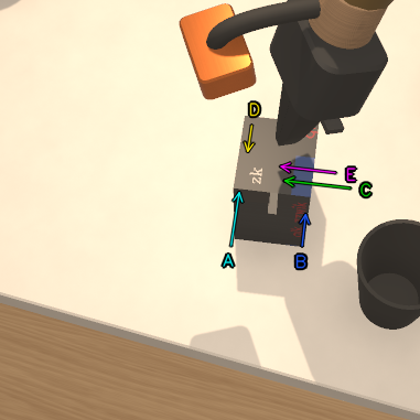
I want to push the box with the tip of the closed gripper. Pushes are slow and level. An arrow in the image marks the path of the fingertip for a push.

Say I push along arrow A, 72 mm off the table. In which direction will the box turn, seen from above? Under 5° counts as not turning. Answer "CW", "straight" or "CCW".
CW
